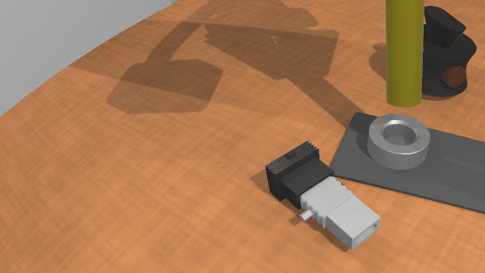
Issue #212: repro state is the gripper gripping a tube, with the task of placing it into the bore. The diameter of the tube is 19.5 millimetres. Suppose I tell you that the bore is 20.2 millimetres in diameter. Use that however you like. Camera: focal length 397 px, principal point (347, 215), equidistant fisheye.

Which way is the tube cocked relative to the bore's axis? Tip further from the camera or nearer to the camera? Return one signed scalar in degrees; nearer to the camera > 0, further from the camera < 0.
13

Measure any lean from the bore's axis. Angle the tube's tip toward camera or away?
away

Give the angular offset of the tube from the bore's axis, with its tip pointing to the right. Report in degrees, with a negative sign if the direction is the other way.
7

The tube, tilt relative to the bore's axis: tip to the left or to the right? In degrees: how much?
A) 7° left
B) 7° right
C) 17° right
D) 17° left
B

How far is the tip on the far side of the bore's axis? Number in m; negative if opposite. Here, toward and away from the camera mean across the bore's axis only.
0.0018

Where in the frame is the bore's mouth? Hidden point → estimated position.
(399, 132)

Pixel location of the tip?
(403, 100)

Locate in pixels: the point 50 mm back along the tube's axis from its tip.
(404, 12)

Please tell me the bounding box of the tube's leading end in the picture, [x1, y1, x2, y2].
[386, 94, 421, 107]

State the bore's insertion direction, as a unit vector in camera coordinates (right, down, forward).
[-0.03, 0.60, 0.80]

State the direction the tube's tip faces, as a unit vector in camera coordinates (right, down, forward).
[0.05, 0.78, 0.62]

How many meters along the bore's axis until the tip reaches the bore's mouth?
0.0222 m

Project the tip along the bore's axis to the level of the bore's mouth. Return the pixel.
(399, 130)

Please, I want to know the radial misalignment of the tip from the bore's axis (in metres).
0.0019 m

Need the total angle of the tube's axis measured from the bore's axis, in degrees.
15°
